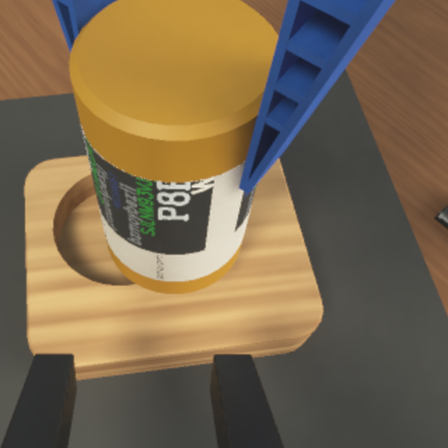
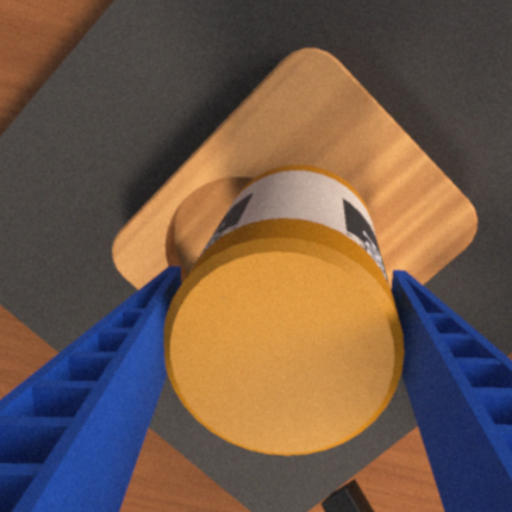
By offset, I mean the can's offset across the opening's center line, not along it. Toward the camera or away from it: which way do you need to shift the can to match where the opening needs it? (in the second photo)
Away

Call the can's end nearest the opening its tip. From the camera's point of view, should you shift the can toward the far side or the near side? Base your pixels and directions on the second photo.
The far side

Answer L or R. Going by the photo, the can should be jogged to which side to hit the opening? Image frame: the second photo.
L

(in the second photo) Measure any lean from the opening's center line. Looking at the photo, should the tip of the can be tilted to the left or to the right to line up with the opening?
To the left.

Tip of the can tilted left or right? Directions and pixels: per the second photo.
Right
